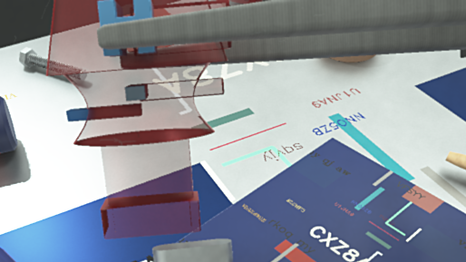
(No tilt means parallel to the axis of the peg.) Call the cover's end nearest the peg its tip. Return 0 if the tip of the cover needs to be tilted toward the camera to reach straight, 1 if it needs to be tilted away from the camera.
0
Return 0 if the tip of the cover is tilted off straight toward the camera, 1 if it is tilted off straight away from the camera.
1
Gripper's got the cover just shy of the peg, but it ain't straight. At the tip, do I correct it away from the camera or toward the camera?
Toward
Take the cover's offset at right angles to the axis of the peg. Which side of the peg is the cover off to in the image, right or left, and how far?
Left, 11 mm
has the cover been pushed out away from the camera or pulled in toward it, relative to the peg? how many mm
pushed out away from the camera, 10 mm
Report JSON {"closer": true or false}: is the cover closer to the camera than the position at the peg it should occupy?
{"closer": false}
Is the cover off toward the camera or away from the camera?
away from the camera
